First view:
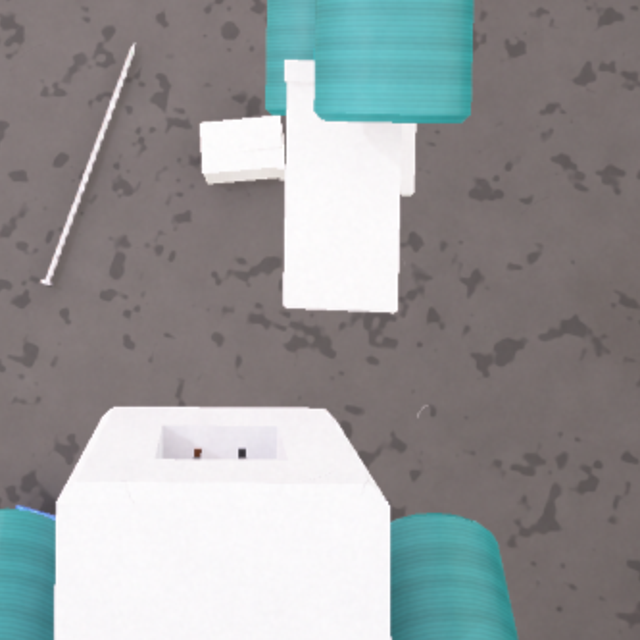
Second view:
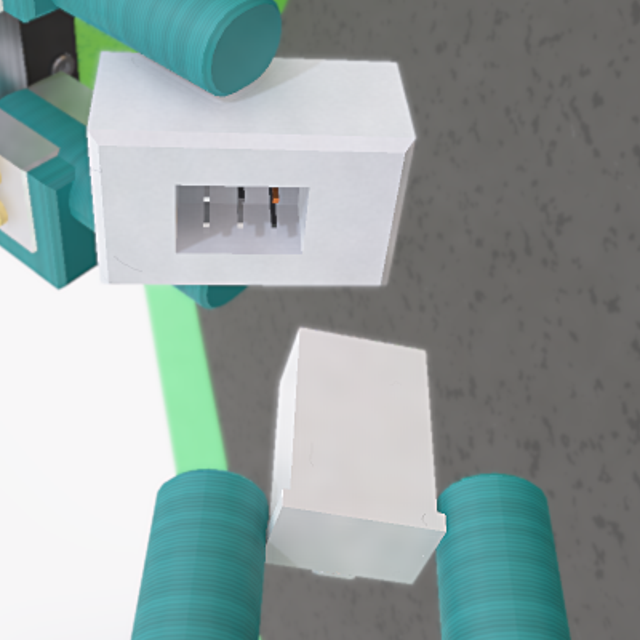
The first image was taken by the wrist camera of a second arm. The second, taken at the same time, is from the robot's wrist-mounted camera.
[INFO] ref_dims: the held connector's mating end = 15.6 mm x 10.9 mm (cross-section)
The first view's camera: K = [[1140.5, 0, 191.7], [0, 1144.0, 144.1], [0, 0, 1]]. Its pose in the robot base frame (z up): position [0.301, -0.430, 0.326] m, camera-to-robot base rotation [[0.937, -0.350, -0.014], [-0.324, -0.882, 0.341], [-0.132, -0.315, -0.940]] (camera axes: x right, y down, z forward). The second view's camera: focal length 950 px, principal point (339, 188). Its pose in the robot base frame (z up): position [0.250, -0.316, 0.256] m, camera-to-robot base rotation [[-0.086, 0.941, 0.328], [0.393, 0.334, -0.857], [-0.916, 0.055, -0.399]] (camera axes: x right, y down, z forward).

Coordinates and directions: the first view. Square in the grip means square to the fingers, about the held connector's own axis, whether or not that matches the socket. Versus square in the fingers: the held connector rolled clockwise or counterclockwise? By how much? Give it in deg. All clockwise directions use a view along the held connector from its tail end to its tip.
14° clockwise

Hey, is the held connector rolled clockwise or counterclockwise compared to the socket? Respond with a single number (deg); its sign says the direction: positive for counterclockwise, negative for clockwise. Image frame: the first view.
-9

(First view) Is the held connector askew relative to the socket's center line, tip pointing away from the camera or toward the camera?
Away

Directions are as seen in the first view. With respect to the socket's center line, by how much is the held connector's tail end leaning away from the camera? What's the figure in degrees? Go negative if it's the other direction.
-6

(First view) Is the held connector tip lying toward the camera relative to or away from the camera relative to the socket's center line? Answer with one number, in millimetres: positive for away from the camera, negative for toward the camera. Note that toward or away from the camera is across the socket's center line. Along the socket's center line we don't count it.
14.6

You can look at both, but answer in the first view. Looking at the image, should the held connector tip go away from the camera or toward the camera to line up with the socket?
Toward
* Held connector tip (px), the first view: (343, 297)
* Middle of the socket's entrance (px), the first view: (220, 441)
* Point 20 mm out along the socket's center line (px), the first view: (221, 218)
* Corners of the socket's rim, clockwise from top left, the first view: (162, 425), (277, 426), (288, 460), (154, 459)
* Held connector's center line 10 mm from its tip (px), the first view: (345, 200)
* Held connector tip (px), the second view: (351, 365)
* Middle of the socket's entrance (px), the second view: (241, 221)
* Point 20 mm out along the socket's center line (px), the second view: (244, 348)
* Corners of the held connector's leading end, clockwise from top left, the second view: (299, 325), (425, 348), (399, 401), (280, 381)
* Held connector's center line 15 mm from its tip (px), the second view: (350, 471)
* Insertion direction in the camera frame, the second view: [-0.09, -0.65, 0.76]
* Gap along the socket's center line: 12.1 mm
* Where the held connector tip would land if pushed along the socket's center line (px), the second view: (342, 293)
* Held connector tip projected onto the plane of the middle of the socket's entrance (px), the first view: (343, 416)

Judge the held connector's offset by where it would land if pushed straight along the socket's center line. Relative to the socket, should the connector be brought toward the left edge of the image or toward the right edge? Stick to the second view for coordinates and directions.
It should be brought toward the left edge.

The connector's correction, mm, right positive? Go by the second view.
-12.0 mm

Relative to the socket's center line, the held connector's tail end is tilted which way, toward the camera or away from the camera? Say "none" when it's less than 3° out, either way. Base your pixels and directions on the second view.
none
